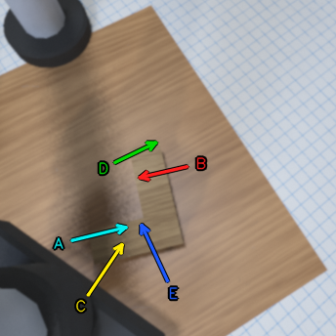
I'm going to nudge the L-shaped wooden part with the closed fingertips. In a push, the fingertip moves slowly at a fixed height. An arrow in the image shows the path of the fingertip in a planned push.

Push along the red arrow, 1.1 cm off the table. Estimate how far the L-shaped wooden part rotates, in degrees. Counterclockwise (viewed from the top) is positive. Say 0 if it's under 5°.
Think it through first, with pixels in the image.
The push goes from (187, 166) to (140, 177).
In the image, it goes mostly left.
The center of mass is at (144, 211).
The push's line passes above the center of mass.
Pushing left, above the center of mass, turns it counterclockwise.
Answer: 30
